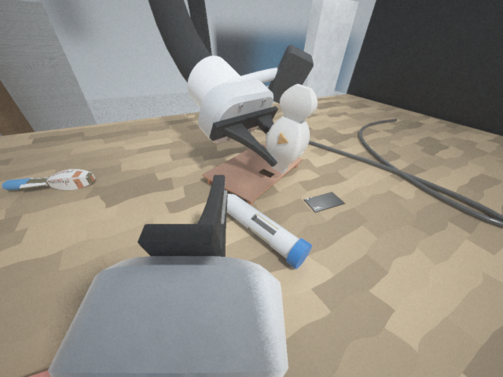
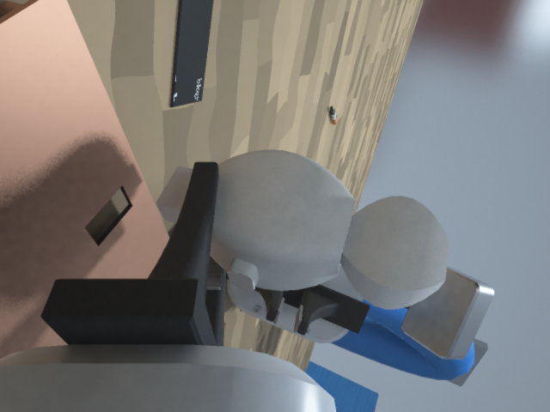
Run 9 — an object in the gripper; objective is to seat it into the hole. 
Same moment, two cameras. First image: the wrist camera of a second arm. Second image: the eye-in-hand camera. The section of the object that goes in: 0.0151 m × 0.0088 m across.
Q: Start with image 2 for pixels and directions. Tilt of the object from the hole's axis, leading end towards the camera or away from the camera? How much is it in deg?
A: towards, 2°

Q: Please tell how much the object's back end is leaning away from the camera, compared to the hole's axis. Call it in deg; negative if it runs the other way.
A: +2

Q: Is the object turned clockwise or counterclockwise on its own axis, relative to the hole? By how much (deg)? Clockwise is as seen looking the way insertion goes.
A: counterclockwise, 2°

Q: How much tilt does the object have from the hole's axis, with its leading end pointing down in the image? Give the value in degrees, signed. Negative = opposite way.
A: +6

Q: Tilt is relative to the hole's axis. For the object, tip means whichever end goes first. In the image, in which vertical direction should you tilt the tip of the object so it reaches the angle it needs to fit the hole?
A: Up

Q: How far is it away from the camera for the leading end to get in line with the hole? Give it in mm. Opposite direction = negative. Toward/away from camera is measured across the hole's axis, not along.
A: -6.0

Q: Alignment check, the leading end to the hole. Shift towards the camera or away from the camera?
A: towards

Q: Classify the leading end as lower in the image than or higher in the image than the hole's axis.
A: higher

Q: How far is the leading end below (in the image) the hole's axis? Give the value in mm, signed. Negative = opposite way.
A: -13.5

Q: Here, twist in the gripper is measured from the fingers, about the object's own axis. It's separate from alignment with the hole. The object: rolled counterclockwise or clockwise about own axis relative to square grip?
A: counterclockwise
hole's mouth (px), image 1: [266, 173]
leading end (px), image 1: [279, 169]
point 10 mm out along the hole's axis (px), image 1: [267, 165]
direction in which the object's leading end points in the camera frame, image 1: [-0.14, 0.74, 0.66]
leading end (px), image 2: [170, 192]
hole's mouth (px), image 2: [110, 215]
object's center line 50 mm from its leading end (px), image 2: [328, 234]
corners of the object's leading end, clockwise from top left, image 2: [177, 166], [183, 183], [163, 218], [155, 202]
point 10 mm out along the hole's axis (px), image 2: [137, 227]
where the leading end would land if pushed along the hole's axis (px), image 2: [140, 180]
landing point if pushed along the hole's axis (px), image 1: [277, 178]

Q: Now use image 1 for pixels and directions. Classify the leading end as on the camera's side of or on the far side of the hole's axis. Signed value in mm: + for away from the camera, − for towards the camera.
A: -6.7

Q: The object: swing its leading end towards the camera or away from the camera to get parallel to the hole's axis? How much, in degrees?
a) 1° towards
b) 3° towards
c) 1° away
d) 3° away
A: b

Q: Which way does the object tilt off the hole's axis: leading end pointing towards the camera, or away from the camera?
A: away
